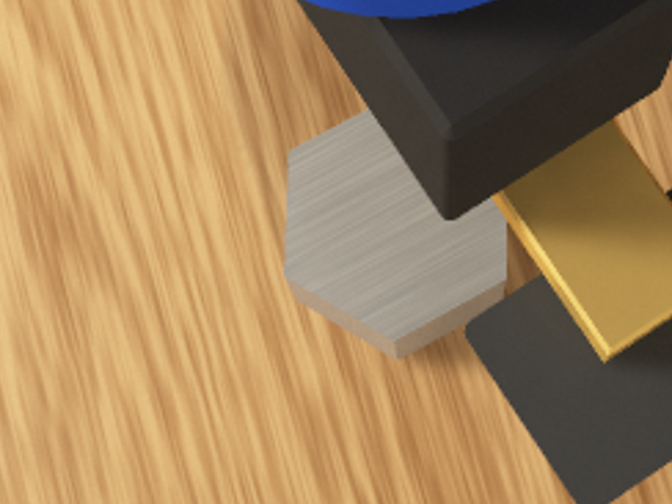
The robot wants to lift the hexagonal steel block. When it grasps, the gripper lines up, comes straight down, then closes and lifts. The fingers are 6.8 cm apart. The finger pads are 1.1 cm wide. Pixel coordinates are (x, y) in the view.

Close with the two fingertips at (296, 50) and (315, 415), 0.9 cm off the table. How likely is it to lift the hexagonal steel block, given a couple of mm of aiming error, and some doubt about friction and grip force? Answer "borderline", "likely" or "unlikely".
borderline
